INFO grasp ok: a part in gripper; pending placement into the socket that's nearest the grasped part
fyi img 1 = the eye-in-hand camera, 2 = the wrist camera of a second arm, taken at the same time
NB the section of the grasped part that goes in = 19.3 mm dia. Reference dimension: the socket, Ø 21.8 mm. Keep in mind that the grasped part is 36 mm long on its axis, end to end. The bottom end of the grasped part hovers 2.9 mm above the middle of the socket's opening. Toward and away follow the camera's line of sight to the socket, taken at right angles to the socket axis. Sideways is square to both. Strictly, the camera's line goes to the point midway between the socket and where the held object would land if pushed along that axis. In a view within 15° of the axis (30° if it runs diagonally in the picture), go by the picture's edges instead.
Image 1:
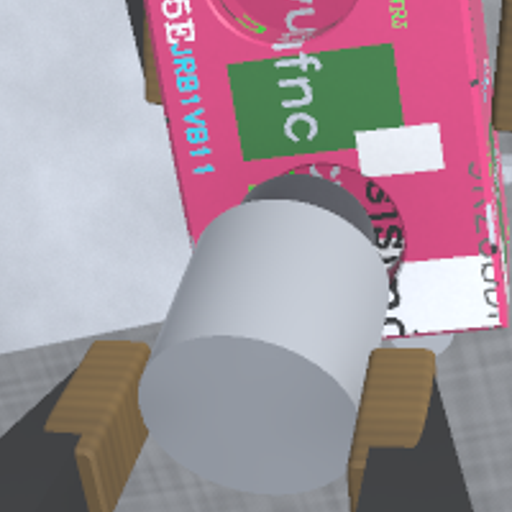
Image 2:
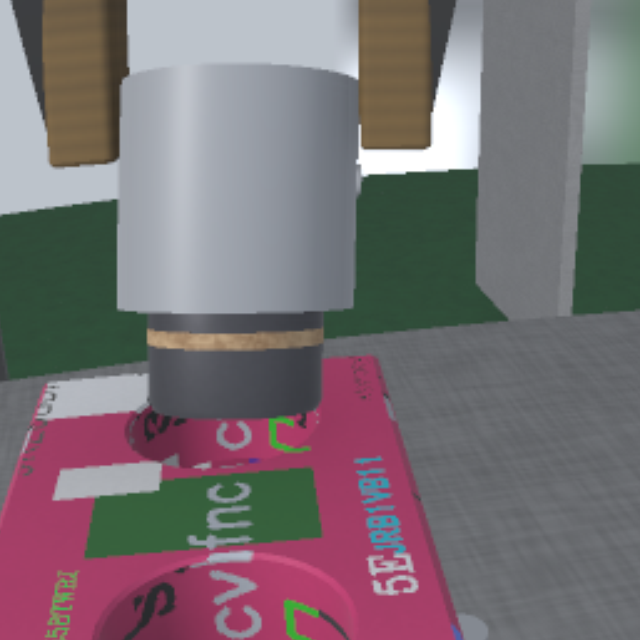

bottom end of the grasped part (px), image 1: (305, 229)
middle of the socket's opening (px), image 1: (325, 241)
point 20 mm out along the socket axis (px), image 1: (299, 297)
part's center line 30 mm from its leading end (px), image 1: (258, 386)
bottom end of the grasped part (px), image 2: (235, 406)
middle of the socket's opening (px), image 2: (222, 419)
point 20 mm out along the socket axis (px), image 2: (208, 252)
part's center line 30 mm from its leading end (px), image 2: (239, 133)
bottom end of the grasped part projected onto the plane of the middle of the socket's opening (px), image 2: (237, 430)
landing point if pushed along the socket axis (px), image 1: (309, 222)

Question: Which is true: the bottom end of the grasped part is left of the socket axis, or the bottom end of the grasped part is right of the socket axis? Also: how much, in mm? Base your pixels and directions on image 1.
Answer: left, 3.1 mm

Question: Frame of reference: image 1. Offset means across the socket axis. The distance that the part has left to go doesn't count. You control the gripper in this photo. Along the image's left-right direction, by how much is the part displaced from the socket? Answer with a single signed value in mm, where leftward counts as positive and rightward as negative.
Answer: +3.1 mm

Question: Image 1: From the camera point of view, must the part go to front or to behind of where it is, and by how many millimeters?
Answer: To behind, 1.5 mm

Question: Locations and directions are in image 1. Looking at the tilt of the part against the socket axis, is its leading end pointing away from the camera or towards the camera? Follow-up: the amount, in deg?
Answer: towards, 16.8 degrees

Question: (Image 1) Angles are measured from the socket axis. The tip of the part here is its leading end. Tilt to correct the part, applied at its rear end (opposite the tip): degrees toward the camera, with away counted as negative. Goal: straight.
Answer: 16.8°

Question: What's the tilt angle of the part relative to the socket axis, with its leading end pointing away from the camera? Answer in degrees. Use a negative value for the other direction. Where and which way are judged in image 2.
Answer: -17.3

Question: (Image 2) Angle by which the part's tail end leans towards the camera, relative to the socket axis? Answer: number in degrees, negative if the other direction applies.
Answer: -17.3
